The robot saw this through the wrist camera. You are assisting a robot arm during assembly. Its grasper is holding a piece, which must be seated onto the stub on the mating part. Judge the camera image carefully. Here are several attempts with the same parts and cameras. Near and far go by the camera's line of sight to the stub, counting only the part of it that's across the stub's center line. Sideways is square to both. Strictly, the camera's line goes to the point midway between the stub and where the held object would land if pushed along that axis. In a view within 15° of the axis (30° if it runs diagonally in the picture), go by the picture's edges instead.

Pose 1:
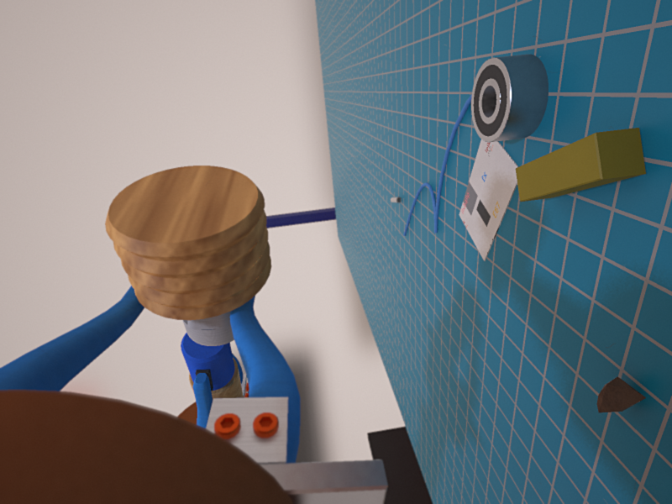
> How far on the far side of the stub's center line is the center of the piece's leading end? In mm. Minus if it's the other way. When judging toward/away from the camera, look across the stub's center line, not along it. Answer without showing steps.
-5.2
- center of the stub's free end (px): [204, 340]
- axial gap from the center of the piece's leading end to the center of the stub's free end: 19.6 mm

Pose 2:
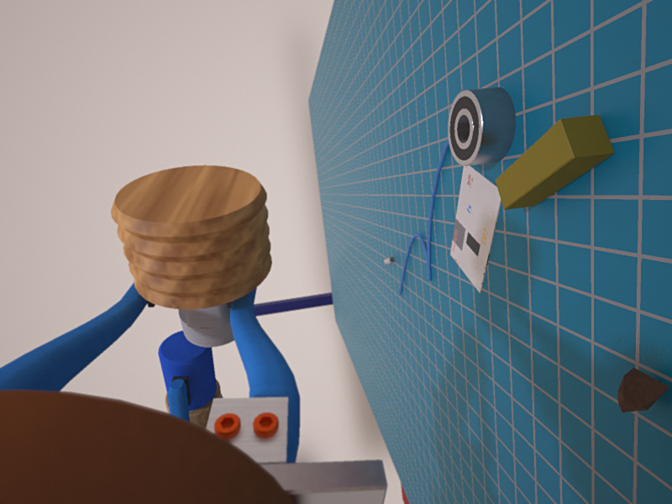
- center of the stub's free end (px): [184, 344]
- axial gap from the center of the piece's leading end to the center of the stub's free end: 11.9 mm

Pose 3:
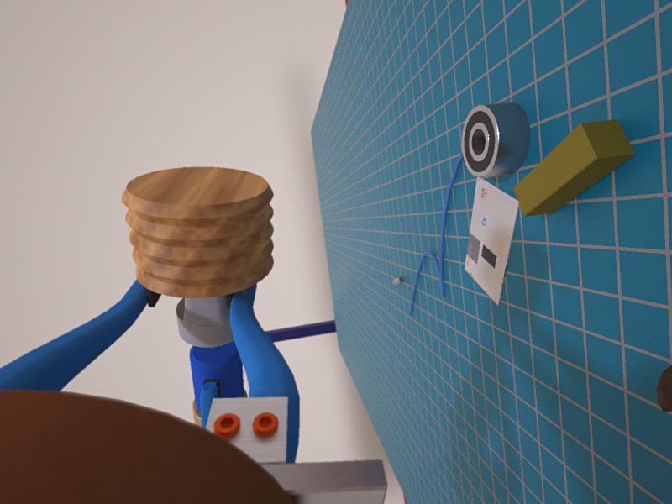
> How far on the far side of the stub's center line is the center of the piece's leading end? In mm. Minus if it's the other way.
0.0
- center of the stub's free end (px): [215, 347]
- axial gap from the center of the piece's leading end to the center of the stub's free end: 11.5 mm

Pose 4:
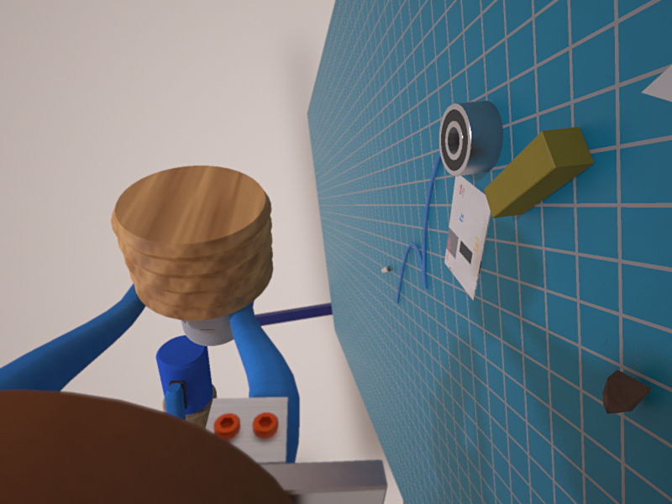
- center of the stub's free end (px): [181, 349]
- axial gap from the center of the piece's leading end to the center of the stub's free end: 17.2 mm
